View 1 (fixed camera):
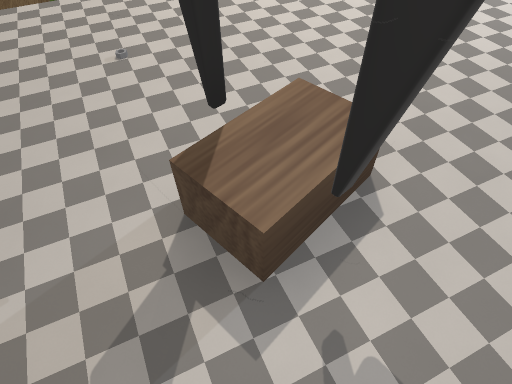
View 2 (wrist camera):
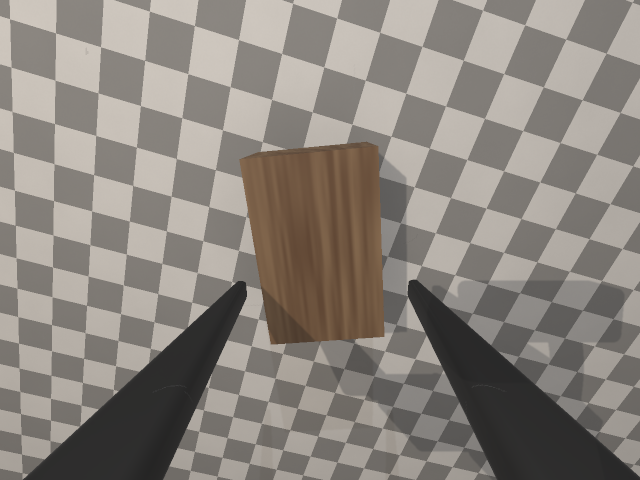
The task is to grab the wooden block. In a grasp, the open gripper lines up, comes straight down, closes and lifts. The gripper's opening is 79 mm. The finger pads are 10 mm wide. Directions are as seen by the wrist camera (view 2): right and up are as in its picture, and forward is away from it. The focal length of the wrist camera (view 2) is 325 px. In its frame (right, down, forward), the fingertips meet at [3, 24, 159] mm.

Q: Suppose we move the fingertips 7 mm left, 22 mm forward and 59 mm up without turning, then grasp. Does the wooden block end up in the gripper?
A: Yes

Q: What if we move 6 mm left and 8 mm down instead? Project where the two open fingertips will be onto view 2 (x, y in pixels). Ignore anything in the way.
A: [234, 305] and [395, 304]

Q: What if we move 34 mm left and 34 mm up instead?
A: [178, 219] and [339, 218]

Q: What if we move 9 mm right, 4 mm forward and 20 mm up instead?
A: [266, 248] and [424, 246]

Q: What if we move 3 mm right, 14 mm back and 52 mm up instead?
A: [247, 178] and [424, 176]

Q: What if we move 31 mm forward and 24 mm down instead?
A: [258, 321] and [393, 321]

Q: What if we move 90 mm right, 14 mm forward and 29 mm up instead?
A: [420, 230] and [569, 229]

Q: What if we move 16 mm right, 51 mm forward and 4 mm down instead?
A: [288, 282] and [410, 281]
